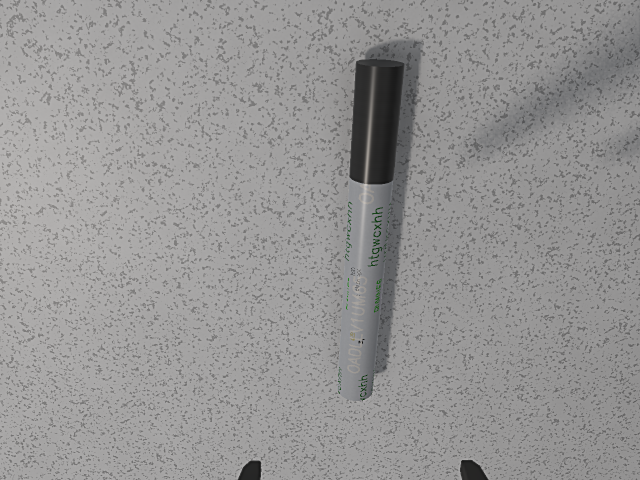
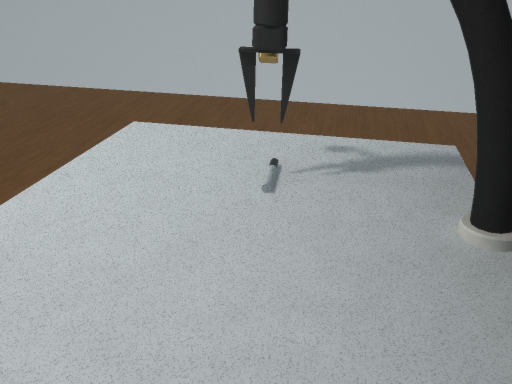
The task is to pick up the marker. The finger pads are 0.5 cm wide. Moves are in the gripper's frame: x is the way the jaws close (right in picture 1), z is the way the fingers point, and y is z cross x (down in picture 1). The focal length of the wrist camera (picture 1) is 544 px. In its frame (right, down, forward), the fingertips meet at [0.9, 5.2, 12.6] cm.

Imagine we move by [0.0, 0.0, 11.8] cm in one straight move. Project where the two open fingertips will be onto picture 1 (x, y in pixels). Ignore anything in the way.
[286, 238] and [394, 238]

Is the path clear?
No

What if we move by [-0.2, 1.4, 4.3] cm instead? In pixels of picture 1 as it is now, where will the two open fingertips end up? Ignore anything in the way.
[269, 385] and [416, 384]

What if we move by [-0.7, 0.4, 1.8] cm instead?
[241, 420] and [416, 419]

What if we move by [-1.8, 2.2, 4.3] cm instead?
[219, 405] and [363, 404]

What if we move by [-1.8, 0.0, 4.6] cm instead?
[216, 343] and [367, 343]

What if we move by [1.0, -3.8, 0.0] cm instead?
[304, 331] and [534, 330]
